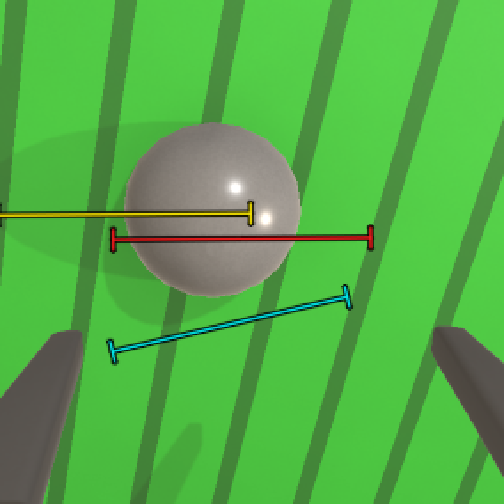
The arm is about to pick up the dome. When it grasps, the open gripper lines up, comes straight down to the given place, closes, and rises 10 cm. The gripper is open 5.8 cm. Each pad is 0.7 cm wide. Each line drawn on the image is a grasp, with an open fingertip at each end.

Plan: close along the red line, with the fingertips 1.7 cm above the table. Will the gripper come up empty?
Yes
